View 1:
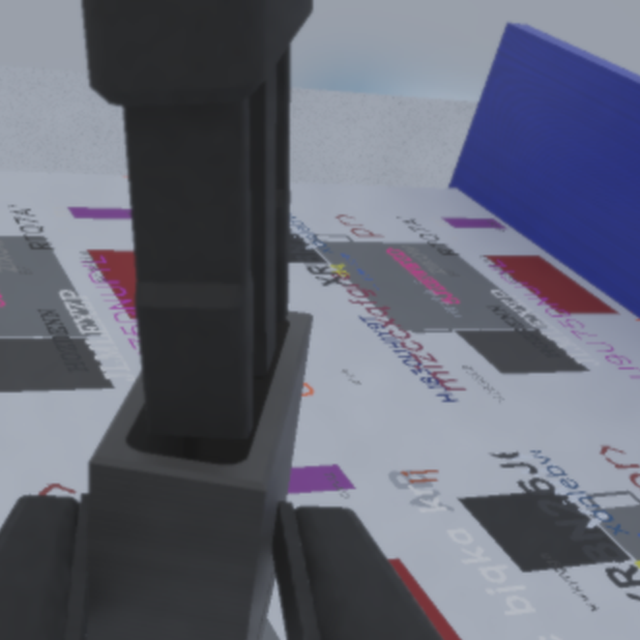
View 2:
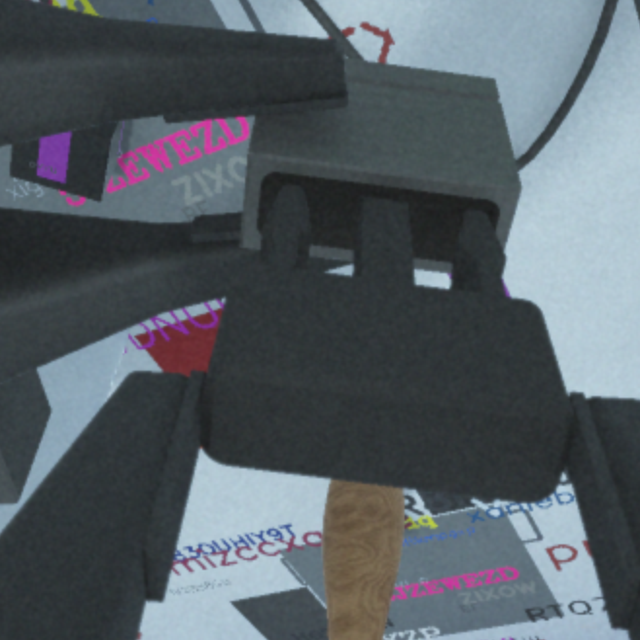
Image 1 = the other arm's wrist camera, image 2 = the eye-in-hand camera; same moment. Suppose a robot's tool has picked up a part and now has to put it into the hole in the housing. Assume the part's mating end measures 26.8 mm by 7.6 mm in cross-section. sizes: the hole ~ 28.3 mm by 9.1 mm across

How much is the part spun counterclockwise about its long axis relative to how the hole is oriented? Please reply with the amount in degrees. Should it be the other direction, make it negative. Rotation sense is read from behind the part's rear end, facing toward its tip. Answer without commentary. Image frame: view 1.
0

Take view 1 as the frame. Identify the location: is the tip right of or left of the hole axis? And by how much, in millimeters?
Right, 0.6 mm

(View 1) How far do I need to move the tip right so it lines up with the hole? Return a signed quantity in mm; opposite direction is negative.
-0.6

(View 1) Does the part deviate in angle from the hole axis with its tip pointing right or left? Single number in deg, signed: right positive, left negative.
6

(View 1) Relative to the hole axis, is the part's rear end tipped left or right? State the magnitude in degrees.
Left, 6°

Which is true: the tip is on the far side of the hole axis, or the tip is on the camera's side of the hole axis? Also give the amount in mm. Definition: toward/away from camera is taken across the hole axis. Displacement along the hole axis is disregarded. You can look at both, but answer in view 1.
Far side, 0.4 mm

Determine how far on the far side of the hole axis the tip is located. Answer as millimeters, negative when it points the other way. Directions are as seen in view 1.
0.4

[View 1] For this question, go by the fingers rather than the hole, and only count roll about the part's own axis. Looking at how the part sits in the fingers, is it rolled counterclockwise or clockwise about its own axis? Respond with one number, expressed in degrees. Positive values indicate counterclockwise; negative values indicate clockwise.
-5
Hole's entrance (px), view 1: [217, 374]
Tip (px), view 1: [225, 365]
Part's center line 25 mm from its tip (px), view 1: [215, 30]
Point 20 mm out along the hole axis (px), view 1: [239, 119]
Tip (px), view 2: [380, 227]
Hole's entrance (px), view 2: [377, 220]
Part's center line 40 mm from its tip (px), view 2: [385, 421]
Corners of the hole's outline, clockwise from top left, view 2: [261, 169], [503, 201], [485, 267], [255, 237]
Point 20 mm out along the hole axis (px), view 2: [378, 318]
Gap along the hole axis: 0.7 mm
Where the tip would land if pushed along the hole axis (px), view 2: [380, 224]
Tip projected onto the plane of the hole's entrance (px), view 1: [224, 373]

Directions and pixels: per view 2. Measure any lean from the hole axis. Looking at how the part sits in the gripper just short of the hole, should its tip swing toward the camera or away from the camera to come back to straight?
Its tip should swing 6° toward the camera.
